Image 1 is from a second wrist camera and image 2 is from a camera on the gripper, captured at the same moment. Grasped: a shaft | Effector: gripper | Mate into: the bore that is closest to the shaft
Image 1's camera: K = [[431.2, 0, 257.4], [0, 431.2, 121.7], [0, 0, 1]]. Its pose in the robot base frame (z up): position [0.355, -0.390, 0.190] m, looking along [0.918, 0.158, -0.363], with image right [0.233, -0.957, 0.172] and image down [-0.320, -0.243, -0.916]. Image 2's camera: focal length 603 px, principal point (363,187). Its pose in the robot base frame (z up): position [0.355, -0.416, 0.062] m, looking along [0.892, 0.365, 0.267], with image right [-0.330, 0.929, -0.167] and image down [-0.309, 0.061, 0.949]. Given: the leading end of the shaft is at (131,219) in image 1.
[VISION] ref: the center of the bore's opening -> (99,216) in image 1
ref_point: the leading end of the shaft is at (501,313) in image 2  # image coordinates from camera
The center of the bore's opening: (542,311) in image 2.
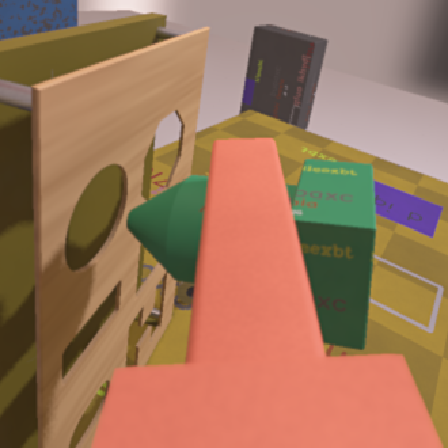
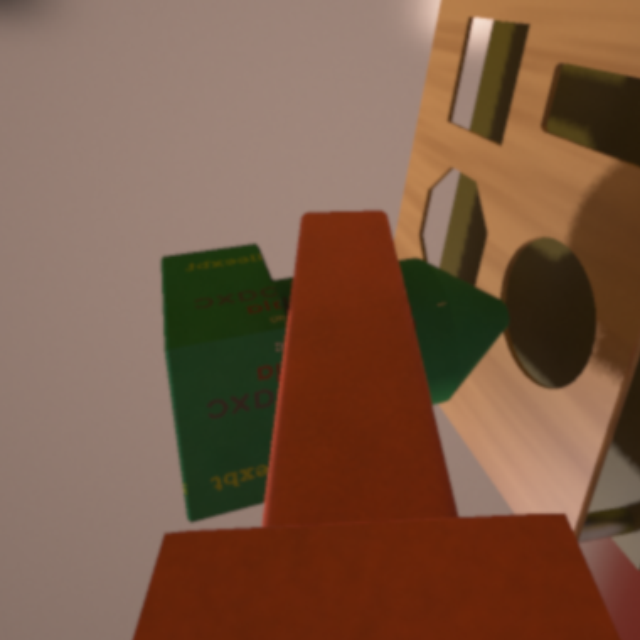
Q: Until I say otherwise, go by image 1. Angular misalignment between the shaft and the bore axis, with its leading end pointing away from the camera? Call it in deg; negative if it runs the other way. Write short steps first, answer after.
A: If it were straight, the shaft would be seen about 69° from end-on
It's seen about 63° from end-on
Its rear end leans 69 - 63 = 6° towards the camera, so its leading end points away from the camera
Final answer: 6
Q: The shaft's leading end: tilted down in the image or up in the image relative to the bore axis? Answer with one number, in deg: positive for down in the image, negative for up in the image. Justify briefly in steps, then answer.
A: Leading end at (131,219)
50 mm back along its center line: (310,241)
If it were straight, that would be at (305,272)
The difference has a component of 30.2 px up in the image
At about 4.0 px/mm, that's 30.2 / 4.0 = 7.6 mm
Its rear end leans asin(7.6 / 50) = 9° that way, so its leading end points down in the image
Final answer: 9
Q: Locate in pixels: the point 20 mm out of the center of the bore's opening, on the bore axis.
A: (165,237)
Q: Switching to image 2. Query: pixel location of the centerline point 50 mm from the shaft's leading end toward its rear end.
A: (257,361)
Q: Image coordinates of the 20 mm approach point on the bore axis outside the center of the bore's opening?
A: (459,312)
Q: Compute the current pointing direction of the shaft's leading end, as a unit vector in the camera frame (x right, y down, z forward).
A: [0.95, -0.11, 0.30]
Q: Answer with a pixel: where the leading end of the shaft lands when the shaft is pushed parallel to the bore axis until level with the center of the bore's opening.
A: (537,312)
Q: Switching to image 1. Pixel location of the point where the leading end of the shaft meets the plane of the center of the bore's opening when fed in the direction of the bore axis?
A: (102,210)
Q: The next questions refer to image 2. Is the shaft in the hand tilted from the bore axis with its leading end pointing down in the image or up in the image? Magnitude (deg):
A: up, 9 degrees
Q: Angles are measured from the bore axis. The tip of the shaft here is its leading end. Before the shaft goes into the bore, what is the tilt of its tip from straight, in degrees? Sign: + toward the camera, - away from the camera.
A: +6°
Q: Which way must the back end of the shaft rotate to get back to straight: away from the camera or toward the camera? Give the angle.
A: Toward the camera, 6°
